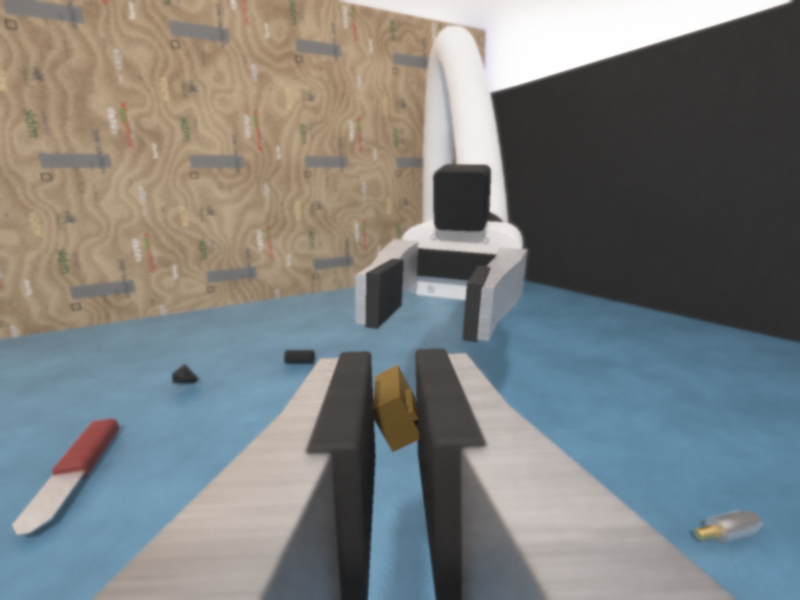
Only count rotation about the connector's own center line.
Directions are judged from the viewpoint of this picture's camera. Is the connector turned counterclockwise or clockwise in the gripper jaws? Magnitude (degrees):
counterclockwise, 25.2 deg

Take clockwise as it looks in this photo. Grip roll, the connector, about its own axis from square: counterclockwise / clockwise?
counterclockwise

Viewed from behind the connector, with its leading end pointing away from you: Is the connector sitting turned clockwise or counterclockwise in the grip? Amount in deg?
counterclockwise, 25.2 deg

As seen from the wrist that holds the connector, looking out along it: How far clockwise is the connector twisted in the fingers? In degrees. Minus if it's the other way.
-25.2
